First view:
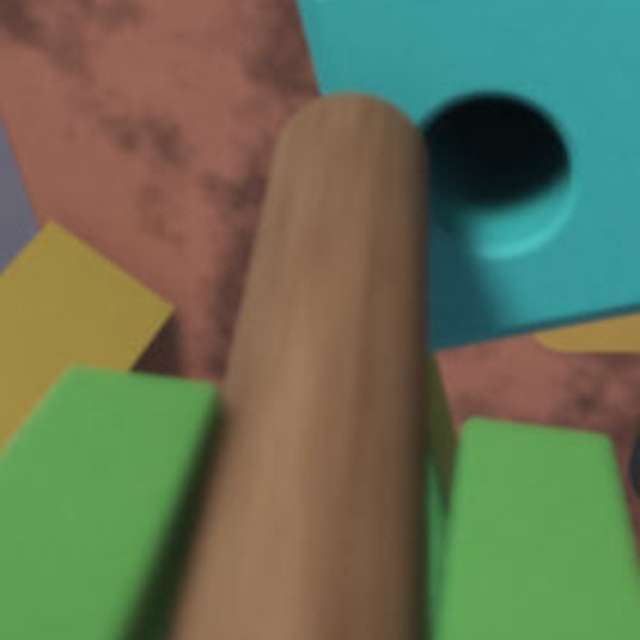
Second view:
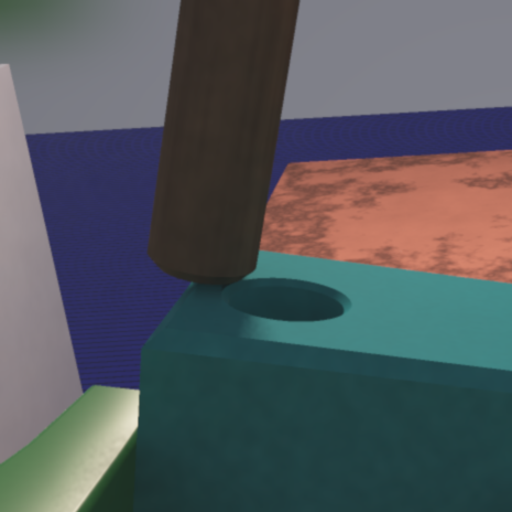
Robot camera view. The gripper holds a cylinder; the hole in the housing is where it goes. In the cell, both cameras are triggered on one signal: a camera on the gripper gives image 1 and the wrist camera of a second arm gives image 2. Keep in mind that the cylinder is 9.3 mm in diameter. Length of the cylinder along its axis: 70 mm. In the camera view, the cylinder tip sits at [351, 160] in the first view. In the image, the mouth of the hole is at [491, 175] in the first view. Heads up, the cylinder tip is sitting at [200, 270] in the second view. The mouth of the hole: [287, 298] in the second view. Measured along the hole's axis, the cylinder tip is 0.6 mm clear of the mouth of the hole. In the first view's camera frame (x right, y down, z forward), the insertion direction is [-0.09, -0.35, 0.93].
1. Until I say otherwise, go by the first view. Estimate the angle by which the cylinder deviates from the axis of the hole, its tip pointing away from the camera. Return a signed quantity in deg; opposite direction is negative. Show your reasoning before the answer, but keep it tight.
Tip at [351, 160]
50 mm back along its center line: [312, 533]
If it were straight, that would be at [229, 568]
The difference has a component of 47.9 px nearer to the camera
At about 21.92 px/mm, that's 47.9 / 21.92 = 2.2 mm
Its back end leans asin(2.2 / 50) = 3° that way, so its tip points further from the camera
Answer: +3

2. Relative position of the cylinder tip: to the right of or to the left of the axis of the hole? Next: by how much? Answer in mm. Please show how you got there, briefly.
Tip at [351, 160], hole at [491, 175]
Gap along the axis ≈ 0.6 mm
Pushed straight in, it lands at [352, 157]
Its miss has a component of 139.3 px to the left
Scale that way ≈ 16.53 px/mm
Offset = 139.3 / 16.53 = 8.4 mm
Answer: 8.4 mm left

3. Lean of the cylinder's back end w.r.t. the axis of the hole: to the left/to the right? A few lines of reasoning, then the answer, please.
Tip at [351, 160]
50 mm back along its center line: [312, 533]
If it were straight, that would be at [229, 568]
The difference has a component of 74.8 px to the right
At about 25.31 px/mm, that's 74.8 / 25.31 = 3.0 mm
Its back end leans asin(3.0 / 50) = 3° that way, so its tip points to the left
Answer: right
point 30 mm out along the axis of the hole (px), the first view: [466, 379]
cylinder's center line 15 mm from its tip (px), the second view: [225, 101]
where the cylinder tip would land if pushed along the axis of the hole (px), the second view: [200, 276]
